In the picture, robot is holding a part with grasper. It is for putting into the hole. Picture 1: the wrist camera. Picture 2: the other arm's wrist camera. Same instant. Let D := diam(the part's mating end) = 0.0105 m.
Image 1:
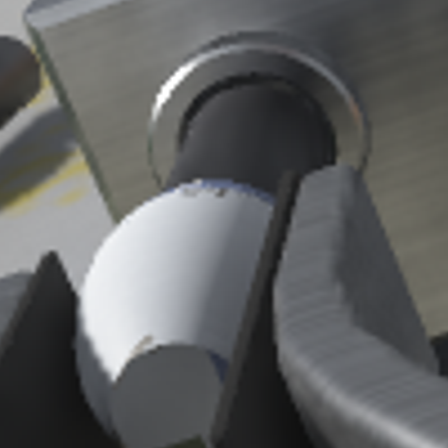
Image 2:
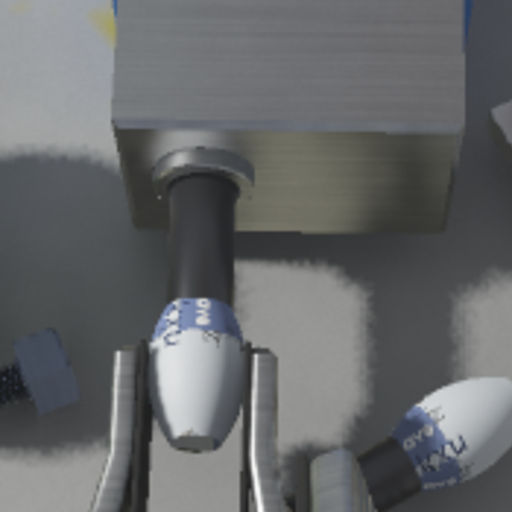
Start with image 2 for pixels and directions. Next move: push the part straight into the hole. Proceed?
Yes. It's lined up and straight, so slide it straight in.
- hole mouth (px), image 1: (256,149)
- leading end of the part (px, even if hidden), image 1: (256,151)
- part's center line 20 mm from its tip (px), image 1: (225,255)
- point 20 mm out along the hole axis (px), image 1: (224,253)
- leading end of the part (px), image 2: (203,192)
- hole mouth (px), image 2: (203,191)
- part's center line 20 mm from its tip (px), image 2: (199,307)
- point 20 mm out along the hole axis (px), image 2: (199,306)
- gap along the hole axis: 0.2 mm
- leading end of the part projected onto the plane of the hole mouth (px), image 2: (203,191)
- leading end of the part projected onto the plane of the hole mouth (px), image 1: (256,150)
